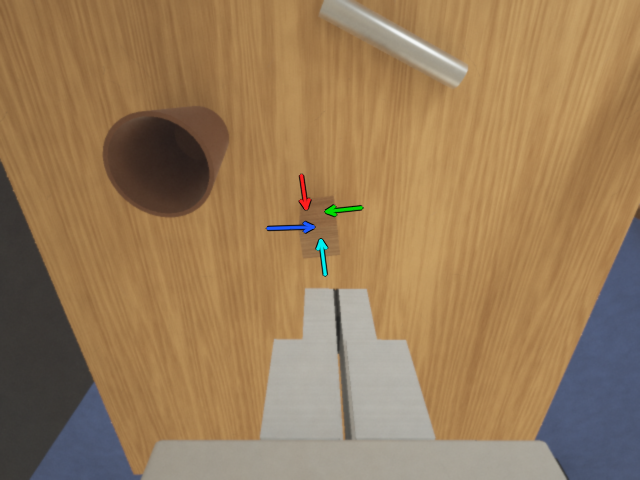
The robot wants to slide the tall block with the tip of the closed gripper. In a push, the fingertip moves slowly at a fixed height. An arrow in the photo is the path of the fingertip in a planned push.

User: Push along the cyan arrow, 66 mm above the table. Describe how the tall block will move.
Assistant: It starts to tip over.
